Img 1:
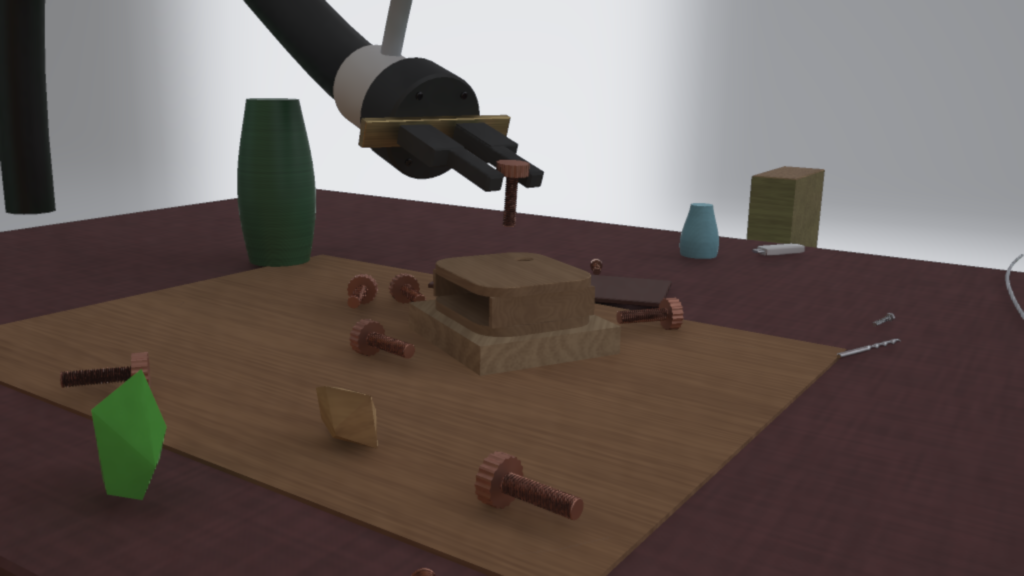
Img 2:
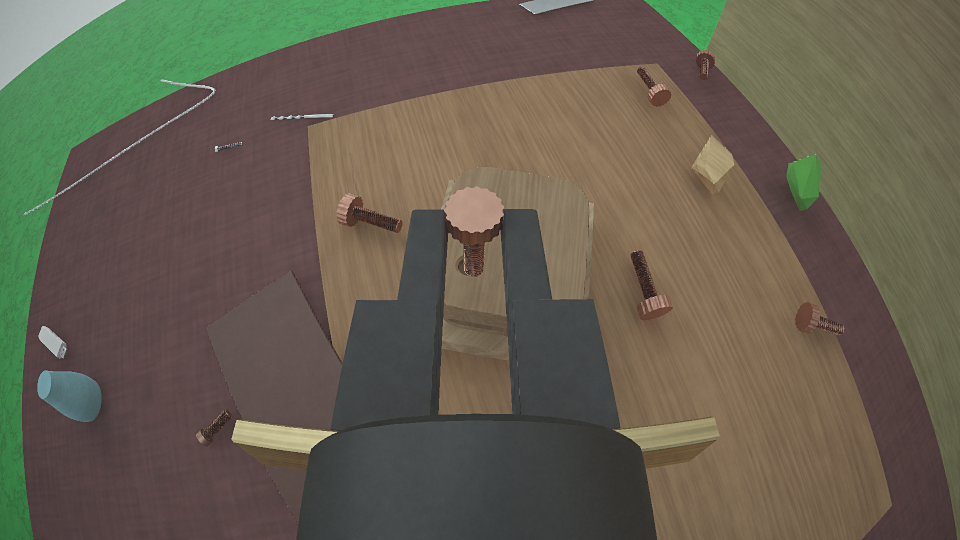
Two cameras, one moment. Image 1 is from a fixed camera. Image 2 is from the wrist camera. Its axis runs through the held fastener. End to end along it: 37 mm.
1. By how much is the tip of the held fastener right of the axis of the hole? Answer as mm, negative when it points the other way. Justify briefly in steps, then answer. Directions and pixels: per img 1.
Tip at (509, 225), hole at (523, 259)
Gap along the axis ≈ 18.7 mm
Pushed straight in, it lands at (508, 256)
Its miss has a component of 15.5 px left
Scale that way ≈ 1.69 px/mm
Offset = 15.5 / 1.69 = 9.2 mm
Answer: -9.2
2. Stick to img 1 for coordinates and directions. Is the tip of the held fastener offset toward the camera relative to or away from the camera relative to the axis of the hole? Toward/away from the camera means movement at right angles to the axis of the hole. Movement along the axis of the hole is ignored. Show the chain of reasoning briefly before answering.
Img 1: tip at (509, 225), hole at (523, 259)
Img 2: tip at (473, 268), hole at (467, 265)
Let g be the gap along the axis, d the offset away from img 1's camera, and s the offset to the right in img 1
s ≈ -9.2 mm
In img 1 it looks 19.6 mm out along the axis: 0.98 g + 0.21 d = 19.6
In img 2 it looks -1.5 mm out along the axis: 0.45 g - 0.67 d + 0.59 s = -1.5
Solving: g = 18.6 mm, d = 6.6 mm
Answer: away
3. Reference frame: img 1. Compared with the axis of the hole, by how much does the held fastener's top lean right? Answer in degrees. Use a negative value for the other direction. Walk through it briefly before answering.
Tip at (509, 225)
30 mm back along its center line: (512, 175)
If it were straight, that would be at (509, 174)
The difference has a component of 2.4 px right
At about 1.72 px/mm, that's 2.4 / 1.72 = 1.4 mm
Its top leans asin(1.4 / 30) = 3° that way, so its tip points left
Answer: 3
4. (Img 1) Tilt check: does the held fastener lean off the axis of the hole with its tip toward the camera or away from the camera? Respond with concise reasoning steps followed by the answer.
If it were straight, the held fastener would be seen about 80° from end-on
It's seen about 76° from end-on
Its top leans 80 - 76 = 4° toward the camera, so its tip points away from the camera
Answer: away
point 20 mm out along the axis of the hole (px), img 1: (524, 225)
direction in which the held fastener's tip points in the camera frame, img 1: [-0.06, 0.95, 0.31]
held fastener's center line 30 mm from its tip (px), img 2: (474, 222)
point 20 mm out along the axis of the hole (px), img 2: (466, 243)
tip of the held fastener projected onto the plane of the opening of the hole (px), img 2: (474, 288)
